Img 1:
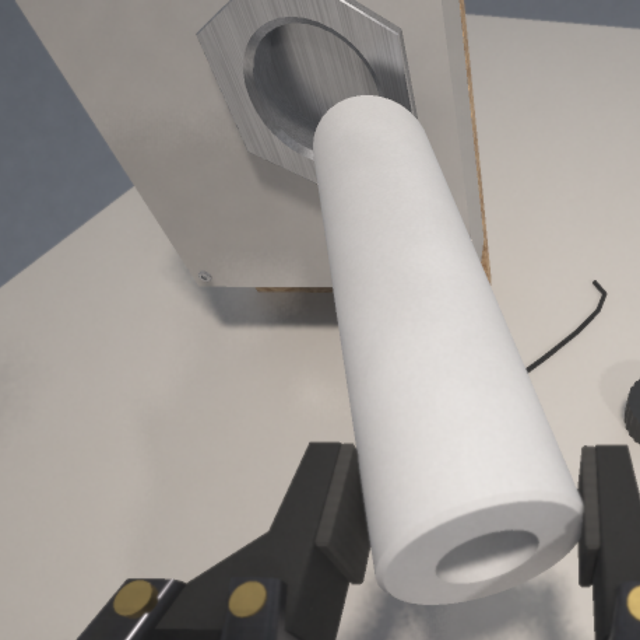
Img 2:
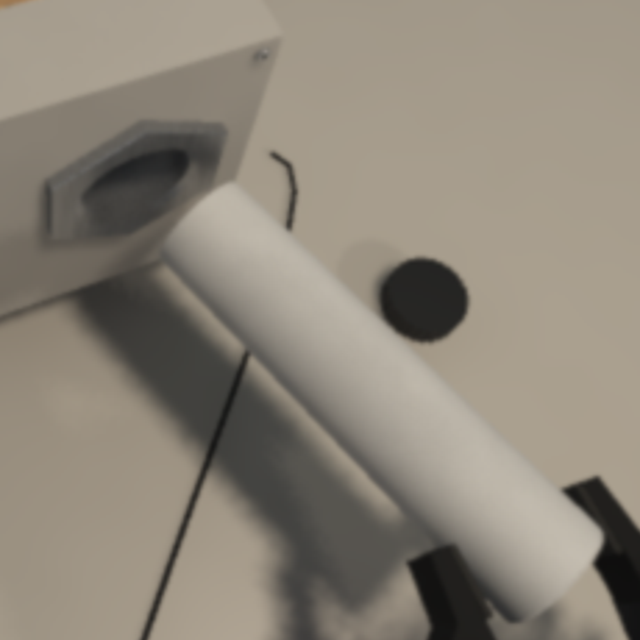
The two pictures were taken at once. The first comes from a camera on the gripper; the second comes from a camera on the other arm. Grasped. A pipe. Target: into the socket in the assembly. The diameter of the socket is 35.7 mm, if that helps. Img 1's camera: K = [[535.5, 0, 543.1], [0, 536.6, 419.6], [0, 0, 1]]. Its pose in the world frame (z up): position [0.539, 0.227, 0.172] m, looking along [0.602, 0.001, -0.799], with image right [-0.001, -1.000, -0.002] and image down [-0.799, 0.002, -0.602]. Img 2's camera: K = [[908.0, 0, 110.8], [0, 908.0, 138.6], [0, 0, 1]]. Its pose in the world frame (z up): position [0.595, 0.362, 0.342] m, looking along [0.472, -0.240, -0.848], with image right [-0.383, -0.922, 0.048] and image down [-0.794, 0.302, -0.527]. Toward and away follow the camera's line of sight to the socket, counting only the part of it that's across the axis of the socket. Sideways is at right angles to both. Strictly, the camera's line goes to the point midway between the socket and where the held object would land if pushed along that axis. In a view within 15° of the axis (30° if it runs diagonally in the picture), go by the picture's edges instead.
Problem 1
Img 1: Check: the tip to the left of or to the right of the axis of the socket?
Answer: Right
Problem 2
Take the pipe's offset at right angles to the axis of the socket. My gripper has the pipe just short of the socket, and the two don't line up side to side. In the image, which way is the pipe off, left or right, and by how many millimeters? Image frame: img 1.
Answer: Right, 19.9 mm
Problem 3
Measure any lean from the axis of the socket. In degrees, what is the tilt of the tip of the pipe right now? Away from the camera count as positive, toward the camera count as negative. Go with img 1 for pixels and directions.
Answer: +13°
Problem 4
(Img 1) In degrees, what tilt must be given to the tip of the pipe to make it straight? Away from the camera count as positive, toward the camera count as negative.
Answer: -13°
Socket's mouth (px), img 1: (316, 98)
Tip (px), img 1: (374, 157)
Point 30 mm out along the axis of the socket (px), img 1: (286, 148)
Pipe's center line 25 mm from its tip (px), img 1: (387, 201)
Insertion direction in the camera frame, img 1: [0.01, -0.80, 0.60]
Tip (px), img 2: (199, 221)
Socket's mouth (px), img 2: (138, 188)
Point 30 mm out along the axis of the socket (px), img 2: (178, 275)
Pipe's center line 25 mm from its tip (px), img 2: (257, 279)
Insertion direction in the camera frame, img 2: [-0.37, -0.80, 0.47]
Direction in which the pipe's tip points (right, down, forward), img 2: [-0.65, -0.66, 0.38]
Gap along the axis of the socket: 12.0 mm
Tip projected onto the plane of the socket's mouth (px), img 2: (183, 189)
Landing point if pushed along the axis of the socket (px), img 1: (382, 137)
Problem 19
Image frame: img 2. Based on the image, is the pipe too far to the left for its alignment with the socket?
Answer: No
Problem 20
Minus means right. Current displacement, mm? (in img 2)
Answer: -12.4 mm
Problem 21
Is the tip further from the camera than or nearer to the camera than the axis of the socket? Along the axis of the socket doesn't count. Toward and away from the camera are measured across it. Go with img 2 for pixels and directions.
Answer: Further
